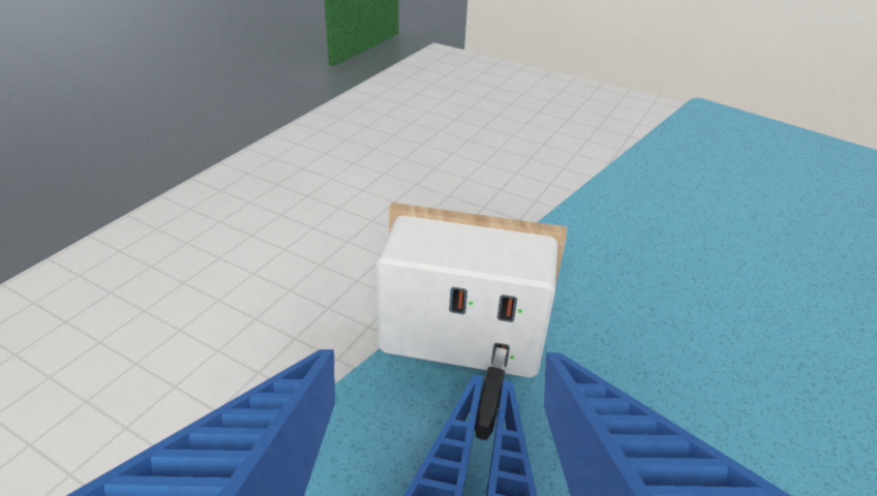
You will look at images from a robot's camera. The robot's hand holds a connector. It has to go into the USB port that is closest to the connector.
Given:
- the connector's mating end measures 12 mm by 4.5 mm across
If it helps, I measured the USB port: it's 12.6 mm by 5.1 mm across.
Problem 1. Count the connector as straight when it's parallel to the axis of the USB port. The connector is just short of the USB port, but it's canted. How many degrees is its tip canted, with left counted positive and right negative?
-3.4°
